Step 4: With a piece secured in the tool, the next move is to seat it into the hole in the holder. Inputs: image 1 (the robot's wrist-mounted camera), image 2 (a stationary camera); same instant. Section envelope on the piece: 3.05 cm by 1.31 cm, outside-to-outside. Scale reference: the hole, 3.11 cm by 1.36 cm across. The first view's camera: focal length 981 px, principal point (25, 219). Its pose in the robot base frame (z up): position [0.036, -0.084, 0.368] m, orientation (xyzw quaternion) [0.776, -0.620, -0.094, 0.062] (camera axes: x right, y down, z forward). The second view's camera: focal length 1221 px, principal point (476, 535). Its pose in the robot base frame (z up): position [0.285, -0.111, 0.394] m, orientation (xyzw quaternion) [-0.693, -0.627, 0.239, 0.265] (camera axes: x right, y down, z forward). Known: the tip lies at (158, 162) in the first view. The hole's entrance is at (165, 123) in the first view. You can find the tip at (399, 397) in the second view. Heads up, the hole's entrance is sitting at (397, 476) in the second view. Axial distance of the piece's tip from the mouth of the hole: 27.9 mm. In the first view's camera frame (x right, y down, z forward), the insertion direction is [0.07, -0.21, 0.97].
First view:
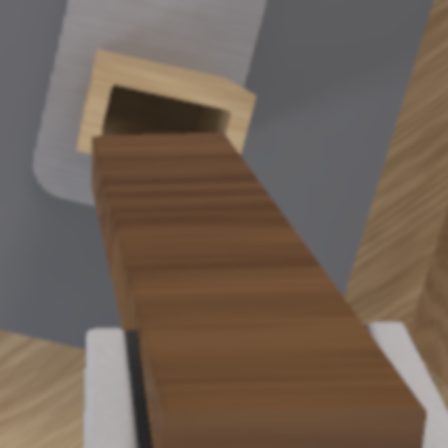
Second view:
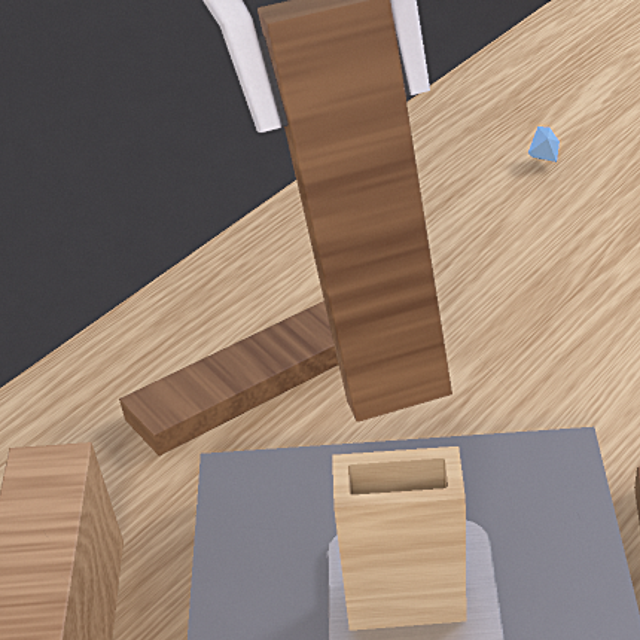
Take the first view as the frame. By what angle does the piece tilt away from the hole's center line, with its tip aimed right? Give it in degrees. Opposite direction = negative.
-4.4
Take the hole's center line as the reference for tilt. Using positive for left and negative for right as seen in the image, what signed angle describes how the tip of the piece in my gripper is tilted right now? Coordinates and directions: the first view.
4.4°
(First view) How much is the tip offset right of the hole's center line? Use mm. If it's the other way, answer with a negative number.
-3.4
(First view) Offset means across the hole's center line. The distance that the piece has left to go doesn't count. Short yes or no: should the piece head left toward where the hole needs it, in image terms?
No
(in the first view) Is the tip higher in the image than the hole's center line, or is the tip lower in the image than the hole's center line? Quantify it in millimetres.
5.5 mm lower
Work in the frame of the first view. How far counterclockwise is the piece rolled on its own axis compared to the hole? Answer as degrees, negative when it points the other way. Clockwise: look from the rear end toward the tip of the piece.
13.3
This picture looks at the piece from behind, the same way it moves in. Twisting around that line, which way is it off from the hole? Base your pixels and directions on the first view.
Counterclockwise.
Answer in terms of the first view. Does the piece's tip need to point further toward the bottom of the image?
Yes
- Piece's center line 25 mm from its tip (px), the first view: (174, 198)
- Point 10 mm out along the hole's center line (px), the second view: (396, 453)
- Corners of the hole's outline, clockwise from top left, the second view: (348, 464), (444, 457), (448, 488), (349, 495)
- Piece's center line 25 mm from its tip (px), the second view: (385, 326)
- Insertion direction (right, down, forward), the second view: [0.00, 0.67, 0.75]
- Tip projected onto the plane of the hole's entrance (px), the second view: (403, 462)
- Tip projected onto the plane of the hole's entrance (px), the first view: (151, 144)
